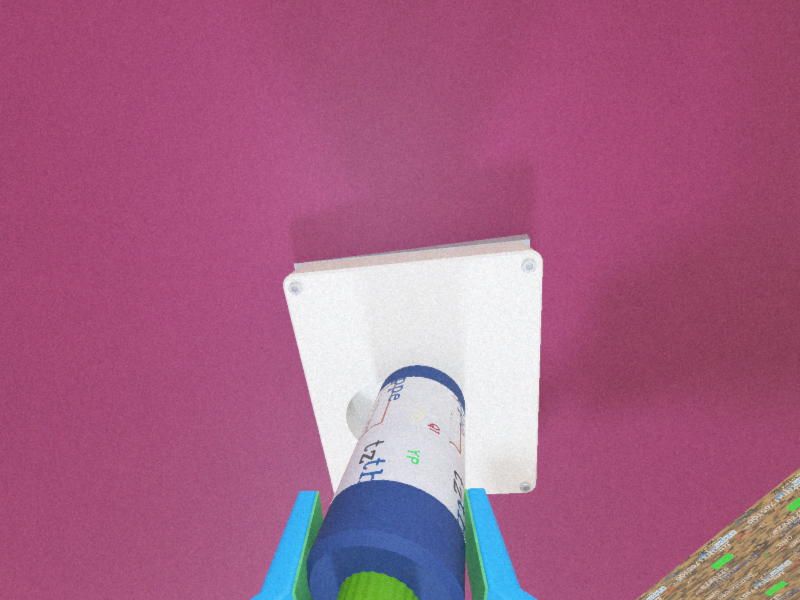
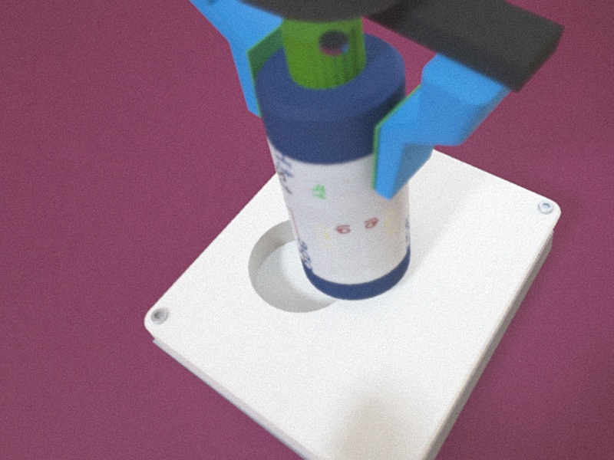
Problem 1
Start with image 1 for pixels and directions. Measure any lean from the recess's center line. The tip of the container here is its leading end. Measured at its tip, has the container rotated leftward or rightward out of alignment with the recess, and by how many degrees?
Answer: Rightward, 8°
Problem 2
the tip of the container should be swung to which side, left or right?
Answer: left
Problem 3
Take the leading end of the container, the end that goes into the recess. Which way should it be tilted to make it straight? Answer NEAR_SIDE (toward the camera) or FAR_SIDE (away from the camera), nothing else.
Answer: NEAR_SIDE
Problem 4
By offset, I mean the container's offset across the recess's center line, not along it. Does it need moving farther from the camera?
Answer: Yes.
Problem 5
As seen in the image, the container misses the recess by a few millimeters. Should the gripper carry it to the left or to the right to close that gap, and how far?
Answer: To the left, 13.9 mm
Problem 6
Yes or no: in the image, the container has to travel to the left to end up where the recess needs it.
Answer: Yes
